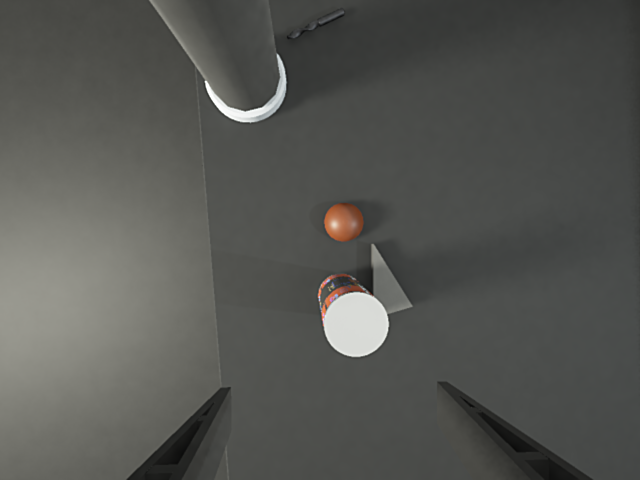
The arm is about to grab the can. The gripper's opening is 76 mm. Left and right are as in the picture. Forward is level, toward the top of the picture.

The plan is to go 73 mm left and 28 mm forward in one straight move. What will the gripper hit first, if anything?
Nothing
